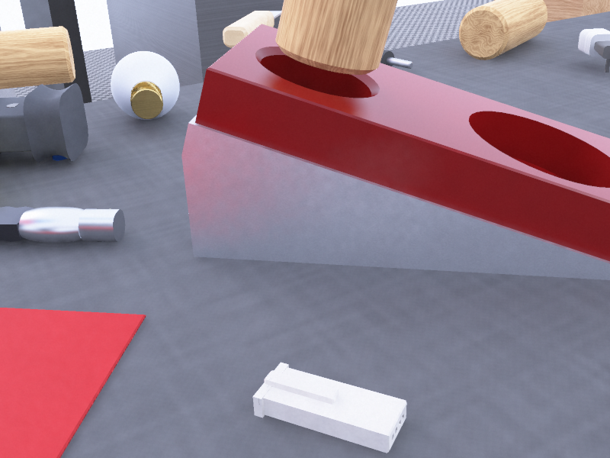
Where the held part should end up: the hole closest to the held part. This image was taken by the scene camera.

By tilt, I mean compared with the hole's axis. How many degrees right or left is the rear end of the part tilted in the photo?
2.6° left.

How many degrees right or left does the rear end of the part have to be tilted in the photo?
2.6° right.

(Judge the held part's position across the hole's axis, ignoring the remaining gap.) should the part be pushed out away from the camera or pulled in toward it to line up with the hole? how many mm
pushed out away from the camera, 2.8 mm

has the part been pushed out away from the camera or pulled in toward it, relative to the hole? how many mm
pulled in toward the camera, 2.8 mm

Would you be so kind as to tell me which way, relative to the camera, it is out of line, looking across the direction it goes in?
Toward the camera

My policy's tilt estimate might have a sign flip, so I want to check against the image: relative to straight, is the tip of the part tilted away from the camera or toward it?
The tip is tilted toward the camera.

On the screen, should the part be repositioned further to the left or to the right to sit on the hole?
It should be repositioned further to the left.

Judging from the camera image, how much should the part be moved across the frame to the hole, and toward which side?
1.2 mm toward the left

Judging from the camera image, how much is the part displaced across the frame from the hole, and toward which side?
1.2 mm toward the right
